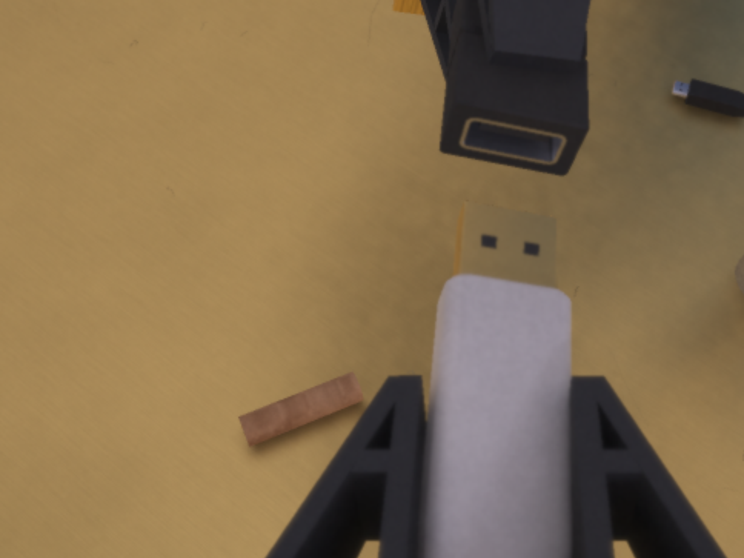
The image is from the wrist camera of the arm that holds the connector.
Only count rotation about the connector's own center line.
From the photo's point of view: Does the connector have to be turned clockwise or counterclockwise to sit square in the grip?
Counterclockwise
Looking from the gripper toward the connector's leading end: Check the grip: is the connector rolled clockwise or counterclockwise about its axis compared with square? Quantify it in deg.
14° clockwise
